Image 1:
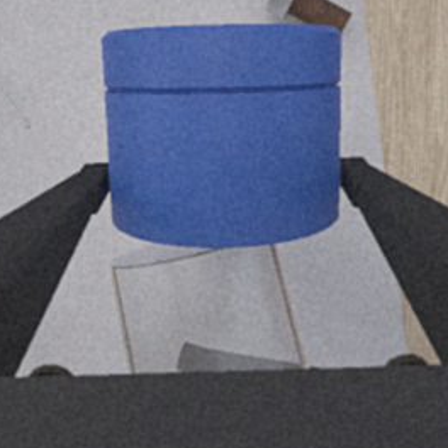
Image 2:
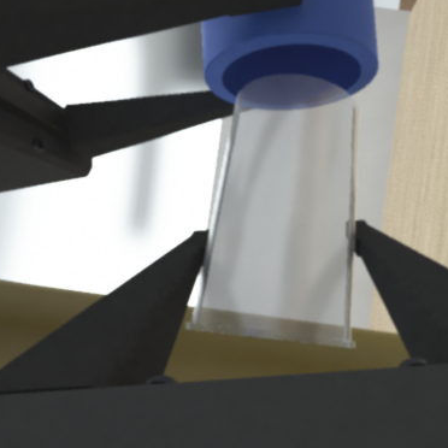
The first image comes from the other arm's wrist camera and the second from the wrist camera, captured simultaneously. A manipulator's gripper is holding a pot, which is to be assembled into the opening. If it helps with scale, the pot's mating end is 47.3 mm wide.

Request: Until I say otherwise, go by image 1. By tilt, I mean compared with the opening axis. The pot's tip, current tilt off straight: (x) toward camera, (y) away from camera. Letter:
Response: y

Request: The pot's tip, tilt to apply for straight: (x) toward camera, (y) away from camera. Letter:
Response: x

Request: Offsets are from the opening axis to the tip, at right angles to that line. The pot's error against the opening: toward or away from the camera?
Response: Away

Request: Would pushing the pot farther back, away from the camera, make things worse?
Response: Yes

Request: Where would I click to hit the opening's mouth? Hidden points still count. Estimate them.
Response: [225, 213]

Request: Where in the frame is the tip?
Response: [190, 242]

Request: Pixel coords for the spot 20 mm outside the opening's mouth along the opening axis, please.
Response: [227, 281]

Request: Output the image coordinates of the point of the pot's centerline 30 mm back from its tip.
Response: [214, 346]

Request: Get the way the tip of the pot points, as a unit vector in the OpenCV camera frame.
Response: [-0.22, -0.98, 0.00]

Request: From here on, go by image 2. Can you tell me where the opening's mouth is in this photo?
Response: [291, 79]

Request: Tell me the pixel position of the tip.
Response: [297, 113]

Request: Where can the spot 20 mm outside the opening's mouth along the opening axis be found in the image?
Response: [295, 134]

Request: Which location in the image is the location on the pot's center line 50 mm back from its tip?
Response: [282, 239]

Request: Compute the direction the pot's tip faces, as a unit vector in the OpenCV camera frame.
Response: [0.11, -0.96, 0.27]

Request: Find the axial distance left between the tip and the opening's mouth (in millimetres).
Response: 8.8 mm

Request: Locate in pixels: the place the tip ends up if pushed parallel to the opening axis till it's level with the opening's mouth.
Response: [295, 91]

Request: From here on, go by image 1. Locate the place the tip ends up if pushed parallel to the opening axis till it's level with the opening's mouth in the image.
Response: [189, 212]

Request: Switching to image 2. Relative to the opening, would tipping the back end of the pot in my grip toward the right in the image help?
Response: Yes

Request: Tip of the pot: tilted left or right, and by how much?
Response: Right by 9°
